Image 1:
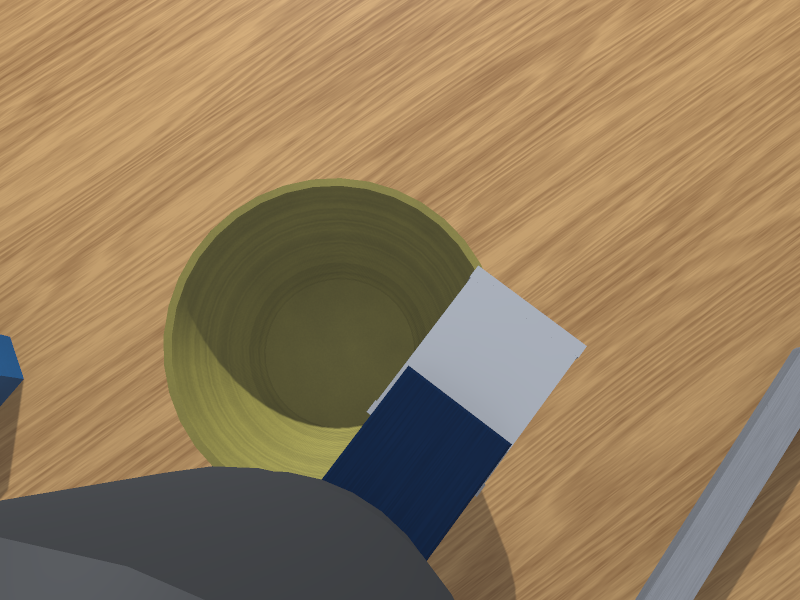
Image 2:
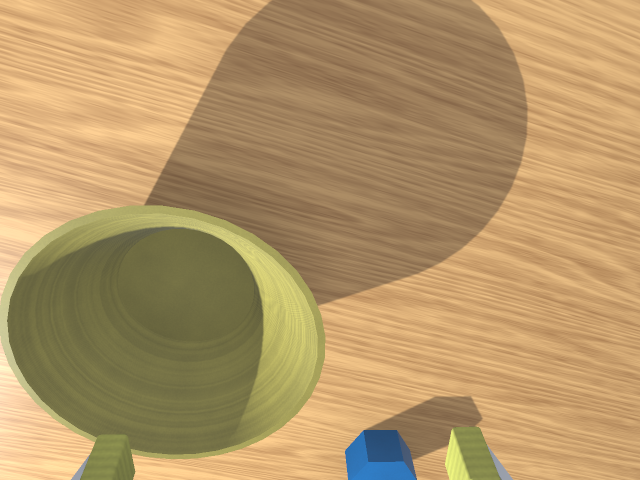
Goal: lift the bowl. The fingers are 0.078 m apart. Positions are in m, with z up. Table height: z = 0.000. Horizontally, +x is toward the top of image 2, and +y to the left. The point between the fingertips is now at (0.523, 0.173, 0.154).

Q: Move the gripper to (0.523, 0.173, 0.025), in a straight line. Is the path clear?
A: No

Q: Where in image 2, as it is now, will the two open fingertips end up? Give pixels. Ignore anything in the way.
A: (207, 221) and (375, 221)

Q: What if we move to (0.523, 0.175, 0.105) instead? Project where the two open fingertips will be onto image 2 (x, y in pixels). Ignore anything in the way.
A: (168, 329) and (406, 327)

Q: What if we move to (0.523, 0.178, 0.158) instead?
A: (105, 470) and (432, 462)

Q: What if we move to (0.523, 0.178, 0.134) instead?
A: (133, 395) and (412, 390)
